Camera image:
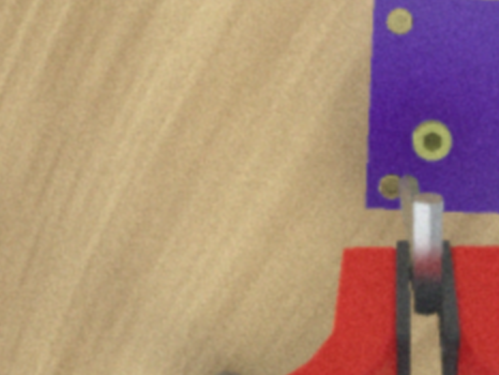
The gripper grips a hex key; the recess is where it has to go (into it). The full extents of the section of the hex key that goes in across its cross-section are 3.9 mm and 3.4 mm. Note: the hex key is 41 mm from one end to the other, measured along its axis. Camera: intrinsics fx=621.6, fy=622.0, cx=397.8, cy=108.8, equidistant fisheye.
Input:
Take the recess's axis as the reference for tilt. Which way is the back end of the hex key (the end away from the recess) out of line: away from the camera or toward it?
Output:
Away from the camera
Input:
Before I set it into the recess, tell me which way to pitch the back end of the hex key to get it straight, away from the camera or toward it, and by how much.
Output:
Toward the camera by 4°
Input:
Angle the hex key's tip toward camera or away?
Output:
away
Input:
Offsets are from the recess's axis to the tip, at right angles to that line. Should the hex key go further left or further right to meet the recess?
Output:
right
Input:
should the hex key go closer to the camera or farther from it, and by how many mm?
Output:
closer to the camera, 4.0 mm
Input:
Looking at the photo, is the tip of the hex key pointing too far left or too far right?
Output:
It's pointing too far left.
